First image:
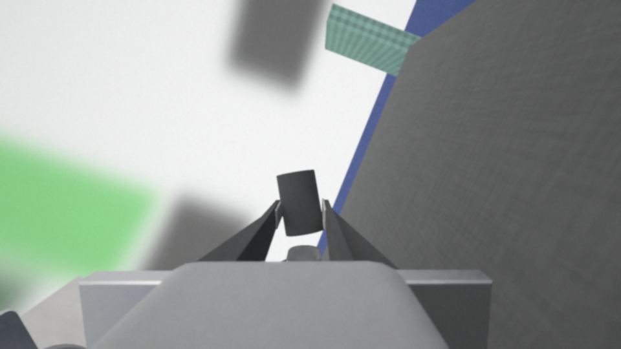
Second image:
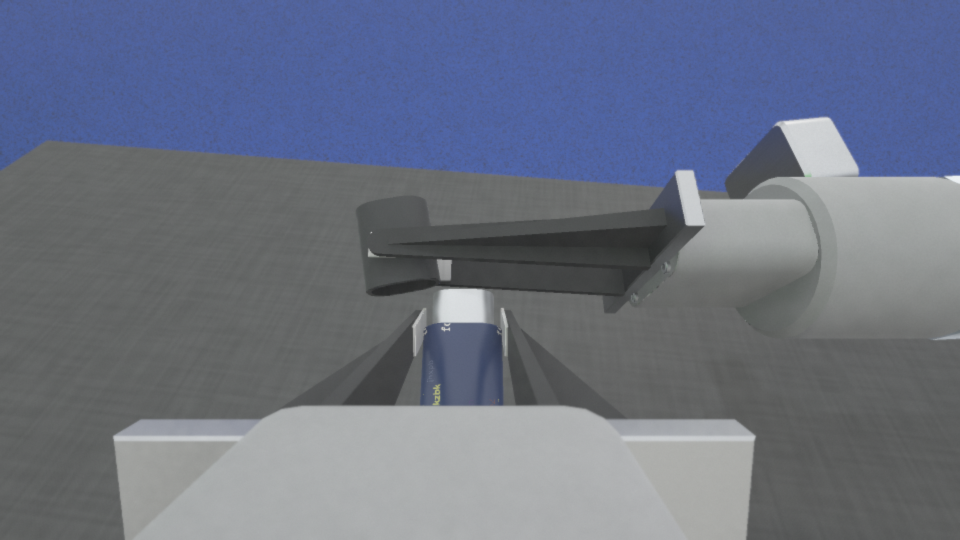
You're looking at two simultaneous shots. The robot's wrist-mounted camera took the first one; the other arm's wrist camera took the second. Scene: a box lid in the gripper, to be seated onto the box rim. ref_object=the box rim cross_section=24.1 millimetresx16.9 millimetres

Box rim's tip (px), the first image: (303, 254)
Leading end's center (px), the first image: (305, 231)
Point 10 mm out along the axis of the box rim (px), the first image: (303, 234)
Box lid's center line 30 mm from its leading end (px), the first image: (297, 181)
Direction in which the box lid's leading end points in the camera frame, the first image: [0.17, 0.98, -0.06]
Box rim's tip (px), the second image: (463, 296)
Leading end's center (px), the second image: (404, 287)
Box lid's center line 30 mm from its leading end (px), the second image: (393, 218)
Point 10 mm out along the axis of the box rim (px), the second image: (463, 273)
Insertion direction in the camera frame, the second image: [0.00, 0.92, -0.38]
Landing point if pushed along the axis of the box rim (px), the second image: (403, 296)
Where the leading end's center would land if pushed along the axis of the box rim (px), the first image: (305, 237)

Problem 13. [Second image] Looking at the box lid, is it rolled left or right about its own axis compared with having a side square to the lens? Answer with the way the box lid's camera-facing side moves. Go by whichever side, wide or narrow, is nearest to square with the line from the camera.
Left

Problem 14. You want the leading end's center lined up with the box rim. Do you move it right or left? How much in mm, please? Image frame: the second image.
Right, 24 mm

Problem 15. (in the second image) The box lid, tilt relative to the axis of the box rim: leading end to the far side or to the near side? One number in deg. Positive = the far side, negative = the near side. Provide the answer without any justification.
8

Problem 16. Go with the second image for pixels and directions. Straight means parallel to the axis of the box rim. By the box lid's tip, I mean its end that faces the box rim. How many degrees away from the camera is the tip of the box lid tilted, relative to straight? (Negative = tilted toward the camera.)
8°

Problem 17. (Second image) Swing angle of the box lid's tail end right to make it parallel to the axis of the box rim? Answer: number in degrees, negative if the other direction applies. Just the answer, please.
12

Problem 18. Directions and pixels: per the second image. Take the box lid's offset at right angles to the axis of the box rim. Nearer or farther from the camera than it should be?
farther

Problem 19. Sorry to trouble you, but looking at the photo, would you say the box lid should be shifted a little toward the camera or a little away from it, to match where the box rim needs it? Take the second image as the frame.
toward
